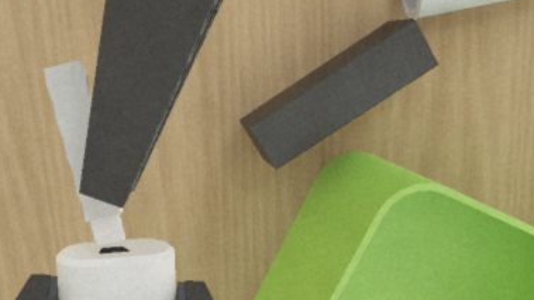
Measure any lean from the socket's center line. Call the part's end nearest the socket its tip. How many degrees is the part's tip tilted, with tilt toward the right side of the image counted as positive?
13°

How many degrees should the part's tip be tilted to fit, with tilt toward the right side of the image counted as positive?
-13°

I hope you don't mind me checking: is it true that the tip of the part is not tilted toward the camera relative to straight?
No

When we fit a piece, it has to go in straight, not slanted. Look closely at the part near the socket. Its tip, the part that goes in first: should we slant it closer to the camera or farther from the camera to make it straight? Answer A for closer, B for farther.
B

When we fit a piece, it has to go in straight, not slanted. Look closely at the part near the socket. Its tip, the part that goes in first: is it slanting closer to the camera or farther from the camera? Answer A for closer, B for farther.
A

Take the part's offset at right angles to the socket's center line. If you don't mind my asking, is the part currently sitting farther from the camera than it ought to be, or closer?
closer
